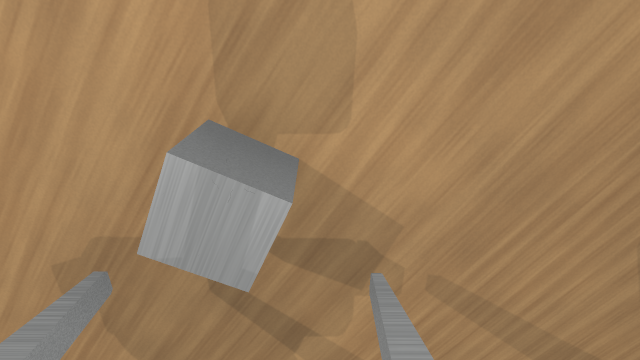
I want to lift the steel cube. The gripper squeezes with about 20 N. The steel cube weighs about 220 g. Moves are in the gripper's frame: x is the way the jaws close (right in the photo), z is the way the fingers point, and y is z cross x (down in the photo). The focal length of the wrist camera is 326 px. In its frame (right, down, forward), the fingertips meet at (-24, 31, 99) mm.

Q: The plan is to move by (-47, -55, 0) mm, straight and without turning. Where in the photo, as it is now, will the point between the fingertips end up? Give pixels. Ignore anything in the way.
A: (15, 93)

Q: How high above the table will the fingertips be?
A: 21 mm

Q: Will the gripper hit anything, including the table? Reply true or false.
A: true
